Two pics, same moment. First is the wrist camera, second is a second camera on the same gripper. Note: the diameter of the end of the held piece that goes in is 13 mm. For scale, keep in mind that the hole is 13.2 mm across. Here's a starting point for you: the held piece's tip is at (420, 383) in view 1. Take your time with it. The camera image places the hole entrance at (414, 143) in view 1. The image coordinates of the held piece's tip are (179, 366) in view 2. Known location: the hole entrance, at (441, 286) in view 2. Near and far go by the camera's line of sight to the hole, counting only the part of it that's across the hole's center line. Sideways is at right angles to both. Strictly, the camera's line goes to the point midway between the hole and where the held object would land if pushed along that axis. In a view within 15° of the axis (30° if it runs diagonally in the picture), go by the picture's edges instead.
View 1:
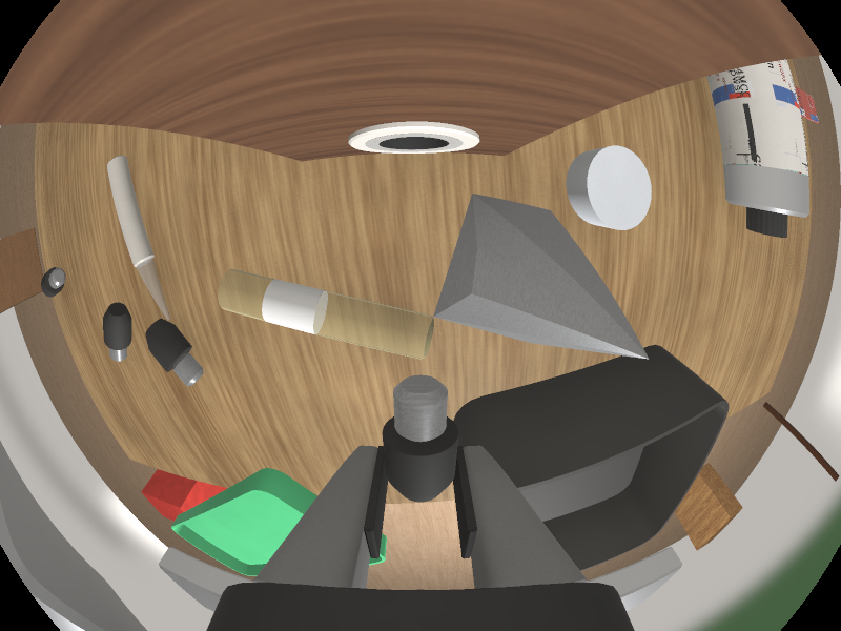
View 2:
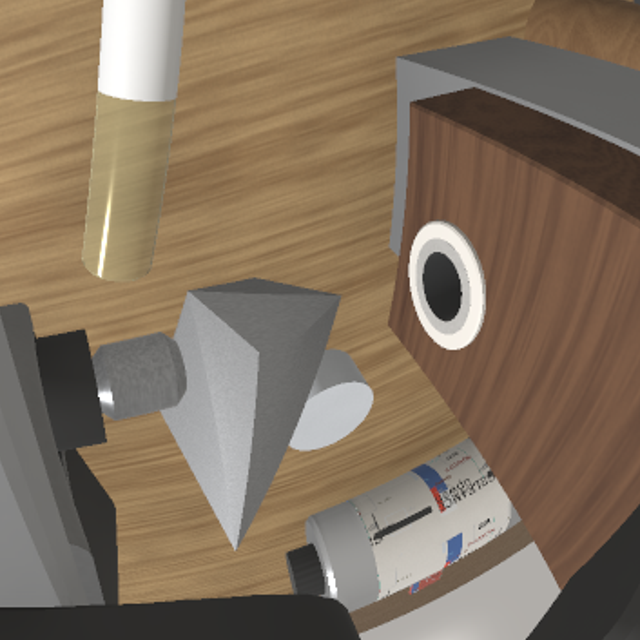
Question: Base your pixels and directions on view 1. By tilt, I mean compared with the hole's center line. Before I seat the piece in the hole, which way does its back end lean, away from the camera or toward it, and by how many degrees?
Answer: Toward the camera, by 6 degrees.

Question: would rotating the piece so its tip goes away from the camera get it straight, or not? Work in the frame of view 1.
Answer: no

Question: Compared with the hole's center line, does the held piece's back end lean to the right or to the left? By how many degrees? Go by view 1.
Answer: 0°

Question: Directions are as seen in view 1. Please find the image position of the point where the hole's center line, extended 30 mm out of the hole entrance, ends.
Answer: (415, 293)

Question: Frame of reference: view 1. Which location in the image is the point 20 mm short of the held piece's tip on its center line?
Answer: (420, 448)

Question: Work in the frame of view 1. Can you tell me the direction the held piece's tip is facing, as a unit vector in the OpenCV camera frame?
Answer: [0.00, -0.96, -0.27]

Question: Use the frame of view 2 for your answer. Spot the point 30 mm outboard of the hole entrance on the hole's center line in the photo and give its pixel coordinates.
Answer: (302, 332)

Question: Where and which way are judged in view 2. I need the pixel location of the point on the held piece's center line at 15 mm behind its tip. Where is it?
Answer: (89, 386)

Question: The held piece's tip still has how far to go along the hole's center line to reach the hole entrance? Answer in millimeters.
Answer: 51.8 mm

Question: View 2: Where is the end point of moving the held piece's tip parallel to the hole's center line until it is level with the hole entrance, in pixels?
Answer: (441, 291)

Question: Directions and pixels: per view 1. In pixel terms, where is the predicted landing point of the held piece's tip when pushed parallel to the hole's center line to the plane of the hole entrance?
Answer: (418, 143)
